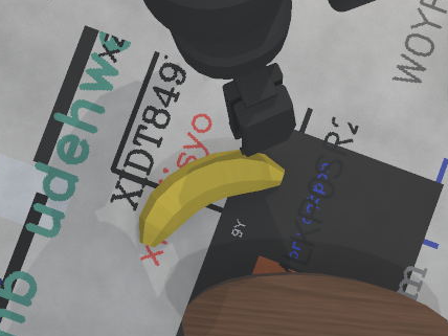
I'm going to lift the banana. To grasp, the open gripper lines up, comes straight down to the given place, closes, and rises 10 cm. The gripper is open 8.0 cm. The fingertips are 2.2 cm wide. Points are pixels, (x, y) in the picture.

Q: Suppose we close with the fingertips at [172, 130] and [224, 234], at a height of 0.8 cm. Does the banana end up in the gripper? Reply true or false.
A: true
